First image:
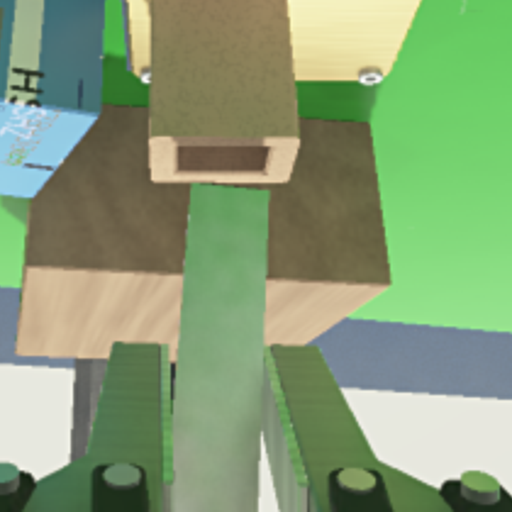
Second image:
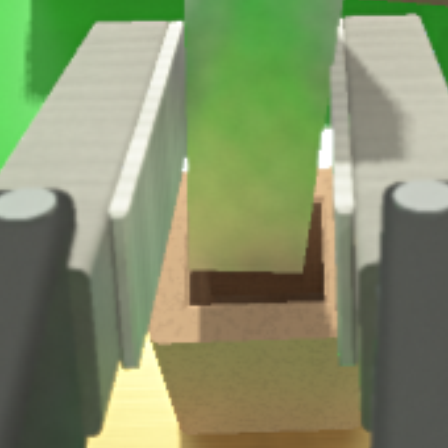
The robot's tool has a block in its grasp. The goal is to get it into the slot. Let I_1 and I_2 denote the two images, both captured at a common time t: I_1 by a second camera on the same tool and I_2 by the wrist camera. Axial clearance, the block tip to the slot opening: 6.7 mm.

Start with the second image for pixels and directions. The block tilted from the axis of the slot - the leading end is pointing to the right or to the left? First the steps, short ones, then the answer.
Leading end at [246, 233]
30 mm back along its center line: [254, 109]
If it were straight, that would be at [228, 111]
The difference has a component of 25.9 px to the right
At about 9.03 px/mm, that's 25.9 / 9.03 = 2.9 mm
Its back end leans asin(2.9 / 30) = 6° that way, so its leading end points to the left
=> left

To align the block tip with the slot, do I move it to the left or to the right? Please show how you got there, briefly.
Leading end at [246, 233], slot at [256, 250]
Gap along the axis ≈ 6.7 mm
Pushed straight in, it lands at [249, 256]
Its miss has a component of 7.6 px to the left
Scale that way ≈ 7.47 px/mm
Offset = 7.6 / 7.47 = 1.0 mm
=> right
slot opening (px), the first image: [222, 160]
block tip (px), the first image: [228, 193]
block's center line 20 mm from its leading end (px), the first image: [221, 303]
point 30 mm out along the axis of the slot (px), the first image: [228, 324]
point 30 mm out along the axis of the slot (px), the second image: [241, 136]
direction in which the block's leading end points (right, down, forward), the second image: [-0.06, 0.65, 0.75]
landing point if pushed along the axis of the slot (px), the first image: [226, 159]
